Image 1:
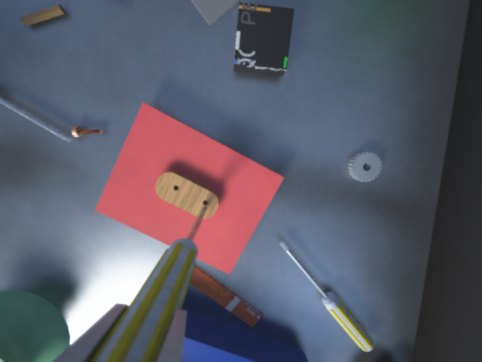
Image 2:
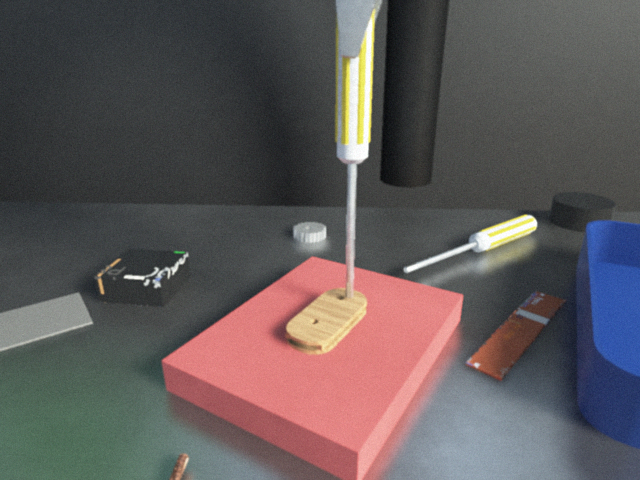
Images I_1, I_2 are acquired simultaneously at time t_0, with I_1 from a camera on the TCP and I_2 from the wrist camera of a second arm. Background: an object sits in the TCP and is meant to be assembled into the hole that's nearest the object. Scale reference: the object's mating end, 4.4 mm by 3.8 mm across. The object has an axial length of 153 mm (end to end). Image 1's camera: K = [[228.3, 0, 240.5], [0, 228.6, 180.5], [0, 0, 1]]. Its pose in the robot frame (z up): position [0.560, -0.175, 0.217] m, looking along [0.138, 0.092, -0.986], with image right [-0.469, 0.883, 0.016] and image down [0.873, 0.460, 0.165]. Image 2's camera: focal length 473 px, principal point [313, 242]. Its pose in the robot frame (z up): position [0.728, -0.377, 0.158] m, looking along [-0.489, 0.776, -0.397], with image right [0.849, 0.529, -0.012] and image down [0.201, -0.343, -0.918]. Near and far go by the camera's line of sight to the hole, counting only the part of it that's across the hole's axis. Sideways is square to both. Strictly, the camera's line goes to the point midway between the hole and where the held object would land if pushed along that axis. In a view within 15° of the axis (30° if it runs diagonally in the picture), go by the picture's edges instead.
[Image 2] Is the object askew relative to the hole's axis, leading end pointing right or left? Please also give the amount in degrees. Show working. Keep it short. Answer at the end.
Leading end at [349, 296]
50 mm back along its center line: [351, 211]
If it were straight, that would be at [351, 211]
The difference has a component of 0.0 px left
At about 1.96 px/mm, that's 0.0 / 1.96 = 0.0 mm
Its back end leans asin(0.0 / 50) = 0° that way
=> 0 degrees
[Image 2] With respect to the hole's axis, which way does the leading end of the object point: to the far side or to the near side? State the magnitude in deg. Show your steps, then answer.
If it were straight, the object would be seen about 60° from end-on
It's seen about 60° from end-on
Its back end leans 60 - 60 = 0°
=> 0 degrees
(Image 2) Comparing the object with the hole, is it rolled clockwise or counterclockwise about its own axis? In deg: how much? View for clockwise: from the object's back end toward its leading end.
Unclear from this view: probably between 1 degree clockwise and 45 degrees counterclockwise. I'd look again from closer, or from another side.
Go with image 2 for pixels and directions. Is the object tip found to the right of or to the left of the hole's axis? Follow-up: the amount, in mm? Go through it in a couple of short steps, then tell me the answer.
Leading end at [349, 296], hole at [340, 297]
Gap along the axis ≈ 1.1 mm
Pushed straight in, it lands at [349, 298]
Its miss has a component of 8.7 px right
Scale that way ≈ 1.8 px/mm
Offset = 8.7 / 1.8 = 4.8 mm
=> 4.8 mm right
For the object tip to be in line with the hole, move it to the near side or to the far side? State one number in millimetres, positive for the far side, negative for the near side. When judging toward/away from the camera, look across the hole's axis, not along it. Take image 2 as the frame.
0.4
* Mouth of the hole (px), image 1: [205, 202]
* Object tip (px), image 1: [204, 208]
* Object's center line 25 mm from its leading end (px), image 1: [200, 218]
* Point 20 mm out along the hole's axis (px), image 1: [201, 209]
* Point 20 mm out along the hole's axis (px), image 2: [341, 265]
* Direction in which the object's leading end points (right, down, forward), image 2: [0.01, 0.92, 0.40]
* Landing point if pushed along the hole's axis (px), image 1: [205, 208]
